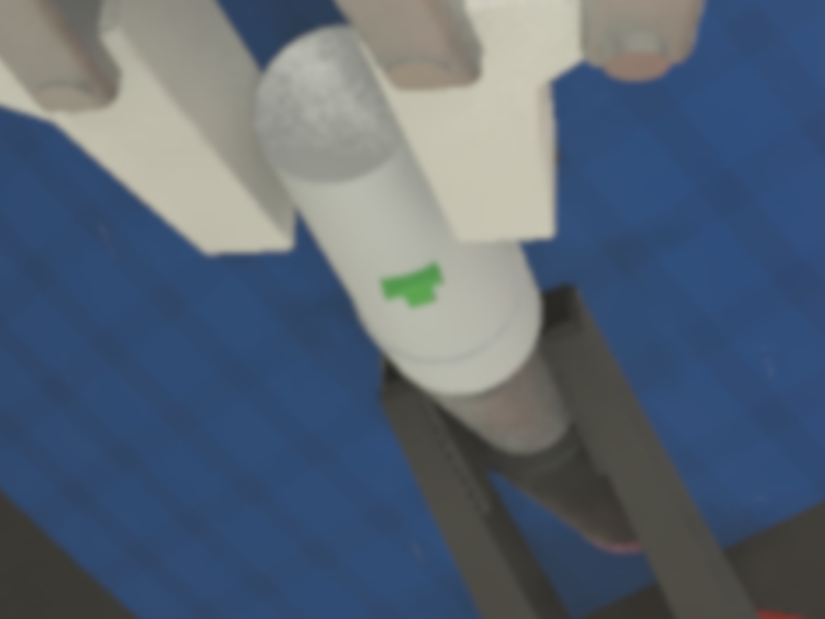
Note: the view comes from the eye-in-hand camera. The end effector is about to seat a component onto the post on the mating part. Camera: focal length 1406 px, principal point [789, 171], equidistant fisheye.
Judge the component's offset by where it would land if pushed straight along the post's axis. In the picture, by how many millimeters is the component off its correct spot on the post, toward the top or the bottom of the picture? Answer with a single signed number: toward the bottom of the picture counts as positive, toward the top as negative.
-0.8 mm
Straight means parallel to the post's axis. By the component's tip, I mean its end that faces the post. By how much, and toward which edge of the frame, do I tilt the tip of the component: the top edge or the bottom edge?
2° toward the bottom edge
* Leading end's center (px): [460, 315]
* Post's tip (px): [464, 342]
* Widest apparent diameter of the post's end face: 126 px
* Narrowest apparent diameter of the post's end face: 115 px
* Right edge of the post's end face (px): [524, 341]
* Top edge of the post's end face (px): [468, 282]
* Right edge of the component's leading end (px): [540, 317]
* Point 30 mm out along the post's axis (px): [393, 272]
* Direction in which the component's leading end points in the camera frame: [-0.05, 0.37, 0.93]
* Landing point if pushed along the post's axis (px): [481, 336]
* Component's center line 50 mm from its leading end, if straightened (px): [321, 168]
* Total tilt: 8 degrees
